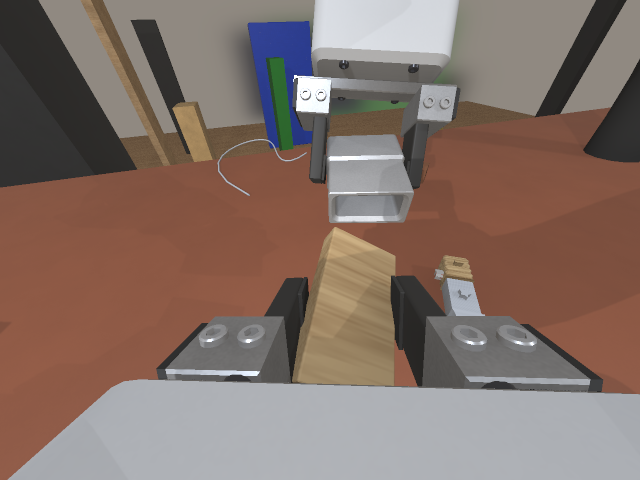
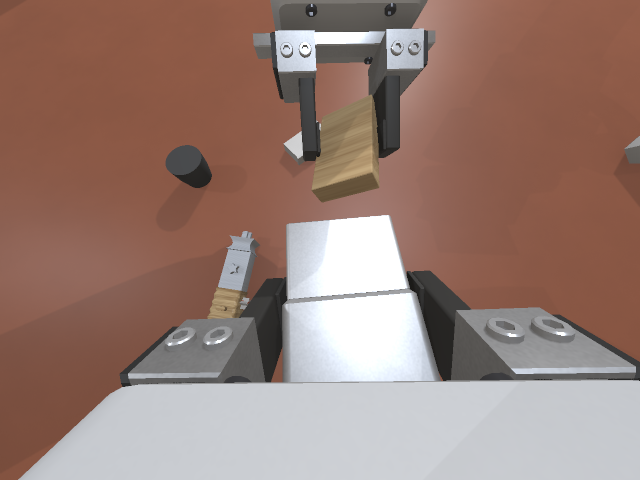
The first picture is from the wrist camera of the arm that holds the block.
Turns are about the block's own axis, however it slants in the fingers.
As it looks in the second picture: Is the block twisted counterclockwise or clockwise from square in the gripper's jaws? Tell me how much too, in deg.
30° counterclockwise

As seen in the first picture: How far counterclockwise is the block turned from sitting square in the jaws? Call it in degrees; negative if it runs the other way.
-30

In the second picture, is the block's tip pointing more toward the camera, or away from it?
toward

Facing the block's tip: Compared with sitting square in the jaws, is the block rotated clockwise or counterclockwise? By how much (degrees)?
30° counterclockwise

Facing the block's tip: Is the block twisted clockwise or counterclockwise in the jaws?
counterclockwise
